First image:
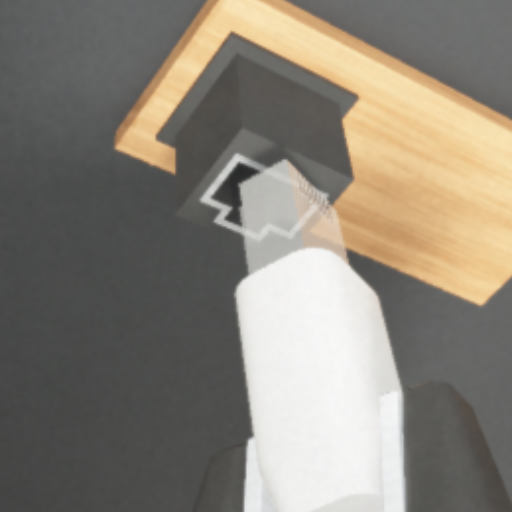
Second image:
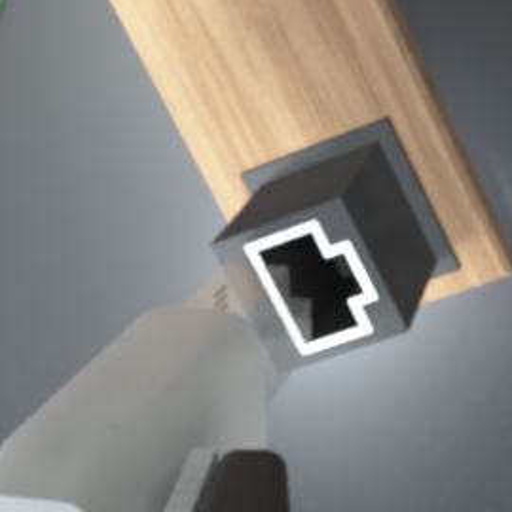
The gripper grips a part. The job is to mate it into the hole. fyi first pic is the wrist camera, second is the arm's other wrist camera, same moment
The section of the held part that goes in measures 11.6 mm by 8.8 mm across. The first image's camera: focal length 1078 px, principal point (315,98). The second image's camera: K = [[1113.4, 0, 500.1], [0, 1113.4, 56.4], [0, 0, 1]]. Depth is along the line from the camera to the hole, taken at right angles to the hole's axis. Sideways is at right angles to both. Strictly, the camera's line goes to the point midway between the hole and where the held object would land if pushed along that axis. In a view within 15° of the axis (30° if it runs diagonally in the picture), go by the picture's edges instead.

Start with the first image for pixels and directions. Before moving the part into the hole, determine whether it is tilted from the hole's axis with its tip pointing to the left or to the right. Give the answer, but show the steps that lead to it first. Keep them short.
Tip at (288,196)
30 mm back along its center line: (330,413)
If it were straight, that would be at (313,399)
The difference has a component of 15.7 px to the right
At about 10.1 px/mm, that's 15.7 / 10.1 = 1.6 mm
Its back end leans asin(1.6 / 30) = 3° that way, so its tip points to the left
So: Left
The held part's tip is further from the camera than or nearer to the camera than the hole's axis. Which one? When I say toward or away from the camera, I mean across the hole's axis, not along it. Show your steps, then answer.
The first image: tip at (288,196), hole at (264,197)
The second image: tip at (259,317), hole at (308,288)
Let g be the gap along the axis, d the offset away from the first image's camera, and s the offset to the right in the first image
s ≈ 2.9 mm
In the first image it looks 0.1 mm out along the axis: 0.66 g + 0.75 d - 0.01 s = 0.1
In the second image it looks 5.0 mm out along the axis: 0.56 g - 0.83 d + 0.04 s = 5.0
Solving: g = 3.9 mm, d = -3.3 mm
So: Nearer
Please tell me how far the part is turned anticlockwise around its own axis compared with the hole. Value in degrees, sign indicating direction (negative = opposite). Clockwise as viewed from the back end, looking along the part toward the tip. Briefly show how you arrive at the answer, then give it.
Across its tip, its midline runs from (258,212) to (319,179)
Matched to the hole, that would run from (268,218) to (309,172)
So it's rolled about 24° clockwise
So: -24
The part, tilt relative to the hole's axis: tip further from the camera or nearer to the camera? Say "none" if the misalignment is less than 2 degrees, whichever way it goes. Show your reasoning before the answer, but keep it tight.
If it were straight, the part would be seen about 42° from end-on
It's seen about 47° from end-on
Its back end leans 47 - 42 = 5° further from the camera, so its tip points nearer to the camera
So: Nearer
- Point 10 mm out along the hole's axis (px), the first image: (270,254)
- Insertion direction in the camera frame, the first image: [-0.10, -0.59, 0.80]
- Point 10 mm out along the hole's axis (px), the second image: (277,339)
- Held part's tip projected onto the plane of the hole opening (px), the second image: (272,298)
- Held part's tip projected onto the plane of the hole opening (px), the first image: (285,175)
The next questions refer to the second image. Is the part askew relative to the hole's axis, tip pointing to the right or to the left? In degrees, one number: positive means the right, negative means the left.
3
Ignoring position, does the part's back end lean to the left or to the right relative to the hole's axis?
Left
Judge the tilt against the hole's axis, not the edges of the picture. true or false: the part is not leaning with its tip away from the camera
false
